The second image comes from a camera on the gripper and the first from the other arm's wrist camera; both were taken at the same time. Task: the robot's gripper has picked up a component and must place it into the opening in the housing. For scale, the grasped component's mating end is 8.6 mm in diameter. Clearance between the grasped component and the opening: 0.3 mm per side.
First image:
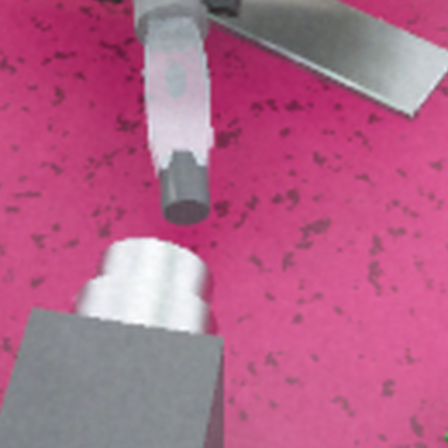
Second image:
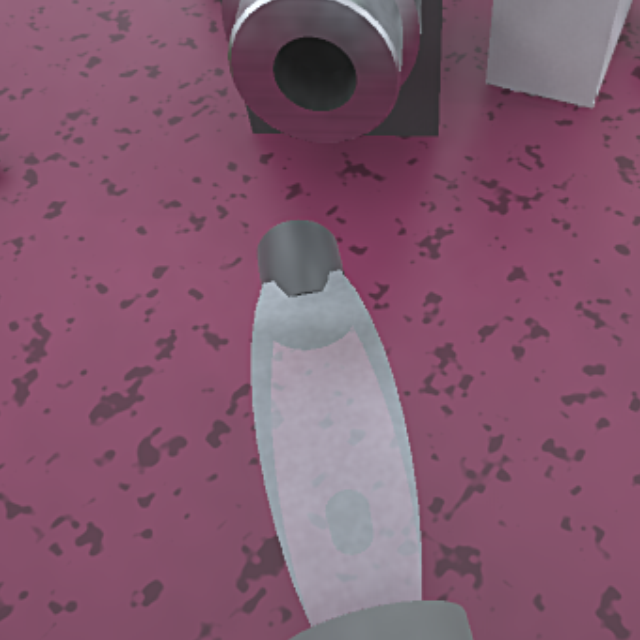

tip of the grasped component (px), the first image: [186, 213]
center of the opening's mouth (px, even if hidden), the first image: [156, 272]
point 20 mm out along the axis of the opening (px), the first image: [180, 174]
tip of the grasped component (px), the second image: [297, 249]
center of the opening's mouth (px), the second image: [315, 76]
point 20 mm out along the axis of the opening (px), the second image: [294, 205]
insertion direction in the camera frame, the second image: [0.01, -0.85, 0.53]
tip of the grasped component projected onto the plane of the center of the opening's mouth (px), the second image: [314, 136]
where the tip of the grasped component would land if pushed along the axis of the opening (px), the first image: [165, 301]
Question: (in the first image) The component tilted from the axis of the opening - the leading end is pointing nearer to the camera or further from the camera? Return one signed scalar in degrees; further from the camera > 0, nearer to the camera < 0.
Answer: 1
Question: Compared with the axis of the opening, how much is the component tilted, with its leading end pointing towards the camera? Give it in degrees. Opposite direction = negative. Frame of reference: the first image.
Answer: -1
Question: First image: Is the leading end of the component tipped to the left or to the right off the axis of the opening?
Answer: right
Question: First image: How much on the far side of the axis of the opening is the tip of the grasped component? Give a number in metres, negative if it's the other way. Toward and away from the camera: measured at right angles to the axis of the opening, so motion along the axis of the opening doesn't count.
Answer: 0.0079
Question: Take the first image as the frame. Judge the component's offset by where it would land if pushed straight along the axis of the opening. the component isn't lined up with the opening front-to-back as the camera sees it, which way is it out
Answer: back, away from the camera
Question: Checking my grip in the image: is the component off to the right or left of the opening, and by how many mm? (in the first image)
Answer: Right, 2.5 mm
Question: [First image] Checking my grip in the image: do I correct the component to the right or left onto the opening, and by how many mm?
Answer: Left, 2.5 mm
